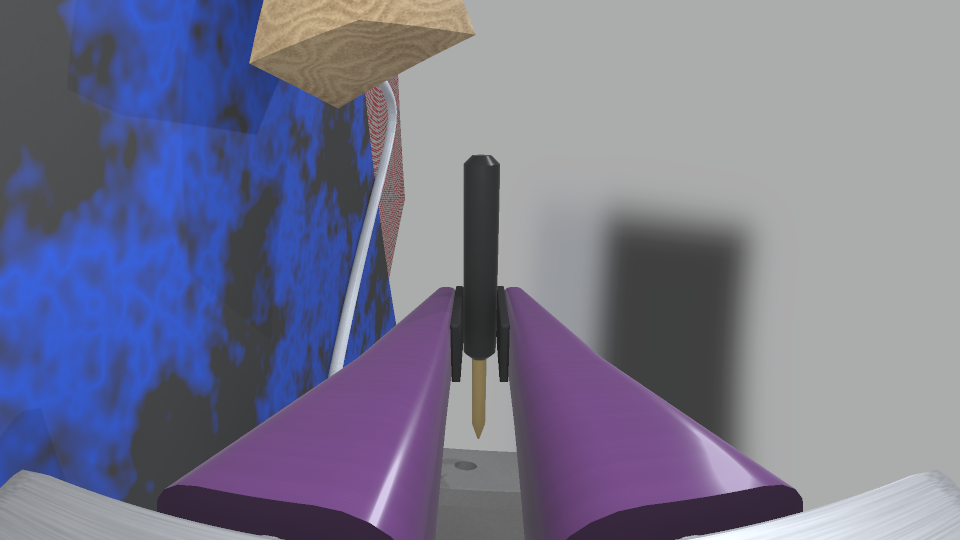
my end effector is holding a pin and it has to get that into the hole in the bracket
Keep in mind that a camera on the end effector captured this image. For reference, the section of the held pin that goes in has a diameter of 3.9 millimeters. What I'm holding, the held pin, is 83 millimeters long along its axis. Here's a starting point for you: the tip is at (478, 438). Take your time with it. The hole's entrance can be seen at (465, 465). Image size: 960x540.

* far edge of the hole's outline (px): (466, 461)
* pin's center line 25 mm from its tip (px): (479, 368)
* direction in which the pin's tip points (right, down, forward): [-0.01, 0.95, 0.31]
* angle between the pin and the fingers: 88°
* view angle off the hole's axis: 66°
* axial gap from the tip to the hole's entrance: 8.3 mm
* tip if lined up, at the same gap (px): (467, 440)
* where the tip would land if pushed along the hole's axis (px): (476, 463)
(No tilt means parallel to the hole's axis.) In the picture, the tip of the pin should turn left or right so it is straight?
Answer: left
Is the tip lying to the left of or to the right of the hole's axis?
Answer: right
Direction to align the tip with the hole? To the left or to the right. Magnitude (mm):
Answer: 3.2 mm left
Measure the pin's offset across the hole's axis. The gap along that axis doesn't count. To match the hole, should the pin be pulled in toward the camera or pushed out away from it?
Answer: Pulled in
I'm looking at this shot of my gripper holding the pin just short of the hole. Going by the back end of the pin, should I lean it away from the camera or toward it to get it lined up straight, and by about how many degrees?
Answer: Away from the camera, 18°
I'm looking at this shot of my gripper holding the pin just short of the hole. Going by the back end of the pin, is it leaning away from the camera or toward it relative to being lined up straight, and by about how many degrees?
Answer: Toward the camera, 18°
